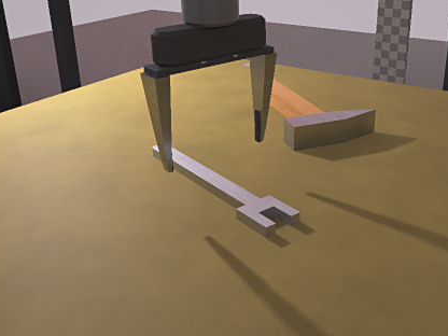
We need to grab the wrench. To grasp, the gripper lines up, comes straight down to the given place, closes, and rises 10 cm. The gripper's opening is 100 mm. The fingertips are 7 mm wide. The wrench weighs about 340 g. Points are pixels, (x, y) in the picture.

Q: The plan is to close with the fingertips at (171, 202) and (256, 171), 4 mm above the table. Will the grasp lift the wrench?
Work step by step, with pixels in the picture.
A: Way in: clear.
The fingers overlap it by 6 mm from their tips.
Width at the pads: 16 mm
Once gripped, the pads press on it head-on.
Weight: about 340 g
Center of mass: (217, 185), 1 mm horizontally from the middle of where it's gripped
The pads can hold that.
Answer: Yes.
